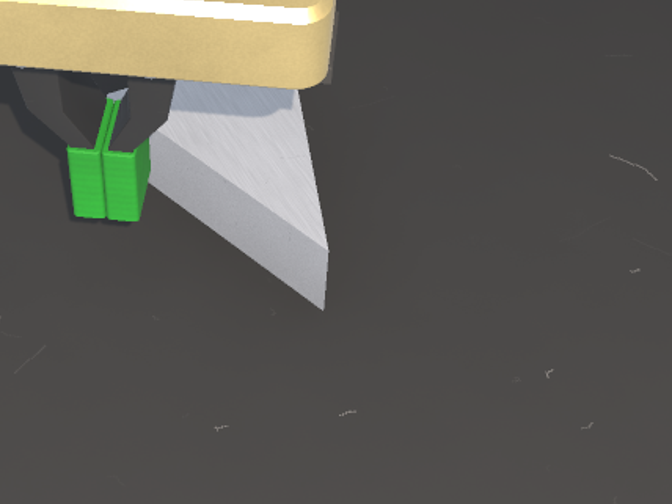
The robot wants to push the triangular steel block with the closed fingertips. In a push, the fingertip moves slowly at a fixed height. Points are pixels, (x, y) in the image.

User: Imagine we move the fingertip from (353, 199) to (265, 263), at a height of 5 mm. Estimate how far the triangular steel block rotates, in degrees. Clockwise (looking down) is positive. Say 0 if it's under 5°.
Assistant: 31

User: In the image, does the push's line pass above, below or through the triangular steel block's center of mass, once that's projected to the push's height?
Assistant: Below it
